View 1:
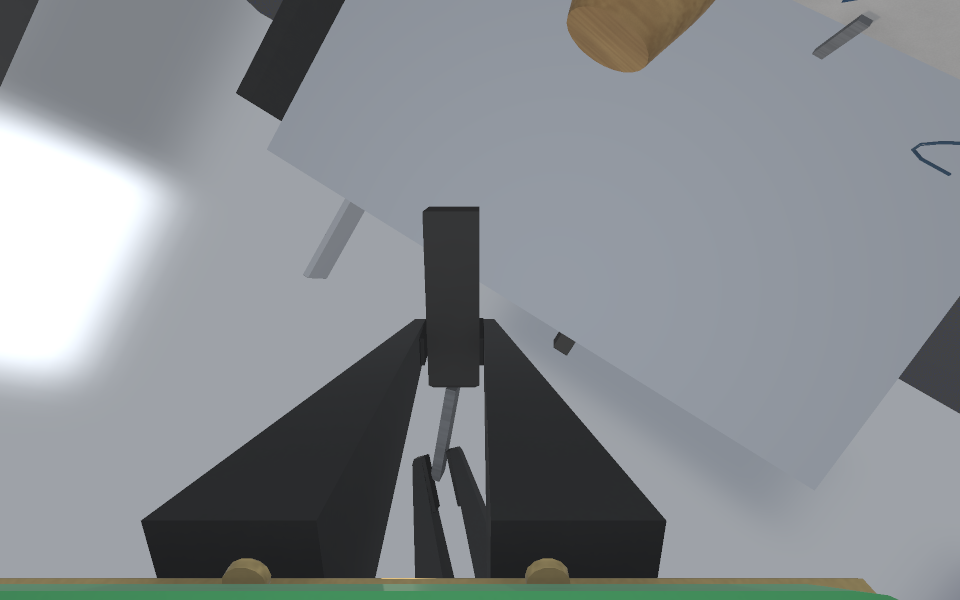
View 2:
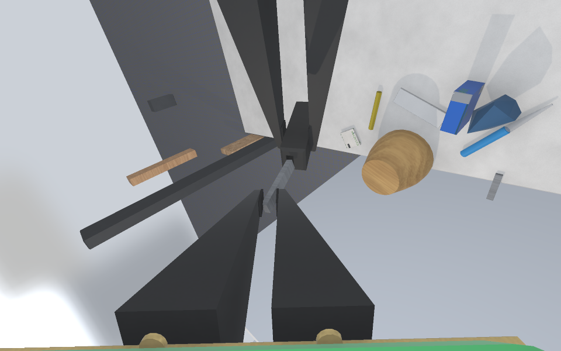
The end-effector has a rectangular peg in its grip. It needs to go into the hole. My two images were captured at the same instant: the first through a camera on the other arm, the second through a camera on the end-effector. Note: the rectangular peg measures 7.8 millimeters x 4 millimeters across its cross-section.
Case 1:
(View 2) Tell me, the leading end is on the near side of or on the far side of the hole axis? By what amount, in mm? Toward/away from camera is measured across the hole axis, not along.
1 mm to the near side
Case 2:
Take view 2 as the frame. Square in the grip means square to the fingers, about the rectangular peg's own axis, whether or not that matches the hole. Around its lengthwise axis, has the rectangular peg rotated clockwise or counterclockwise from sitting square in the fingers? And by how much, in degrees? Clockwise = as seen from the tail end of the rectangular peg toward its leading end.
17.3° counterclockwise
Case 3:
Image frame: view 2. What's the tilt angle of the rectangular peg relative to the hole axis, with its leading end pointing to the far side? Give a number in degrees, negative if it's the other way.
-3.6
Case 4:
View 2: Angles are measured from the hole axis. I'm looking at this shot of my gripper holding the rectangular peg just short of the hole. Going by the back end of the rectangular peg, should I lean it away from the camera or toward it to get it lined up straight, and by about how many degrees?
Toward the camera, 3.6°
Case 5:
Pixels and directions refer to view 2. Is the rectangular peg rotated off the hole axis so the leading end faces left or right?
right
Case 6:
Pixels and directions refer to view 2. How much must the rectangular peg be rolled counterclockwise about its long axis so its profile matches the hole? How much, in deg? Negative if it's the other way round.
-13.1
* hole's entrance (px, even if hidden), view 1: (449, 377)
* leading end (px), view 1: (453, 385)
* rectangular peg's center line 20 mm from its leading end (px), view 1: (445, 429)
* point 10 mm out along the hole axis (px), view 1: (450, 400)
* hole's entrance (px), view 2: (289, 160)
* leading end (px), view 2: (290, 163)
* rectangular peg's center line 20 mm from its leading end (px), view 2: (279, 183)
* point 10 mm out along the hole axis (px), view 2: (286, 170)
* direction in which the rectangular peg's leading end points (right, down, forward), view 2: [0.40, -0.69, 0.60]
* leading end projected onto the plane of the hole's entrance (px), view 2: (291, 160)
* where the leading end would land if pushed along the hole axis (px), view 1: (453, 377)
